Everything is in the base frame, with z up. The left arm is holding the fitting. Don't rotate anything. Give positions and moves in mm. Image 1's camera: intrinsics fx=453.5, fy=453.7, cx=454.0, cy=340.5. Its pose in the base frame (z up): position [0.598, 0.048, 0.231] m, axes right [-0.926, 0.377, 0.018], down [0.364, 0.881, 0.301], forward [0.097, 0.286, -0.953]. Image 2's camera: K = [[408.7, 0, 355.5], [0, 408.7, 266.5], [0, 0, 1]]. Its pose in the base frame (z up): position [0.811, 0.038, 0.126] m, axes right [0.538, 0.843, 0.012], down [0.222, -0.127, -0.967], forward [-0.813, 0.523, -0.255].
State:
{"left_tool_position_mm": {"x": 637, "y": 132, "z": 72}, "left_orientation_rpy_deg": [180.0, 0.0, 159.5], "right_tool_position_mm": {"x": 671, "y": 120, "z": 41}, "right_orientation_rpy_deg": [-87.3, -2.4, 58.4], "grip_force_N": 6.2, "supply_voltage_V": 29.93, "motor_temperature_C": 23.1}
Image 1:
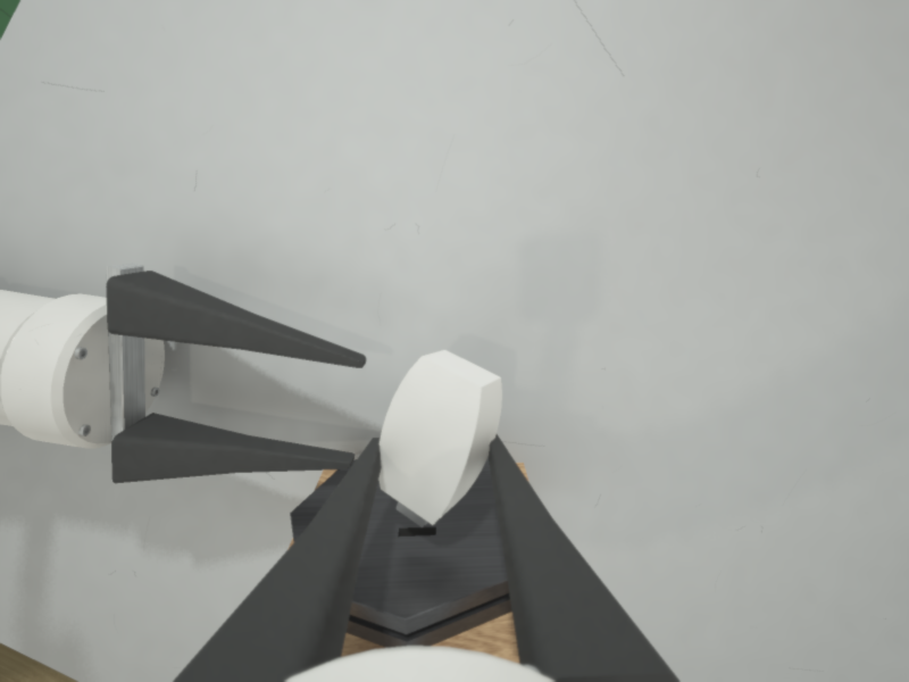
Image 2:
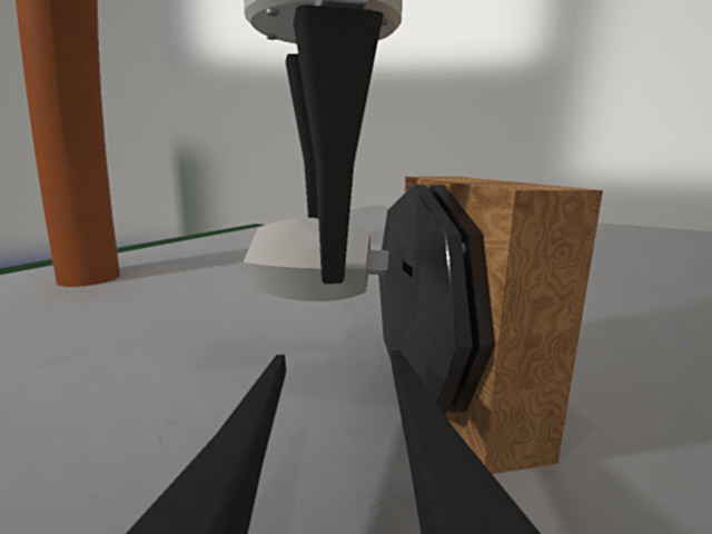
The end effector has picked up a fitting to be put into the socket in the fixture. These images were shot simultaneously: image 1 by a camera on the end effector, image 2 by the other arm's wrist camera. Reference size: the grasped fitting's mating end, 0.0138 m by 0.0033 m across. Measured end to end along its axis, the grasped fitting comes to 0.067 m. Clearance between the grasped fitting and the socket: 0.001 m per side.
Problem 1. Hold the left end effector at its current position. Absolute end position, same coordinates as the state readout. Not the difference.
{"x": 637, "y": 132, "z": 72}

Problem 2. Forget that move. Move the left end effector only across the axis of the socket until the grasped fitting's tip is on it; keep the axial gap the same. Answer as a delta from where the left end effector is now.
{"x": -1, "y": 1, "z": -4}
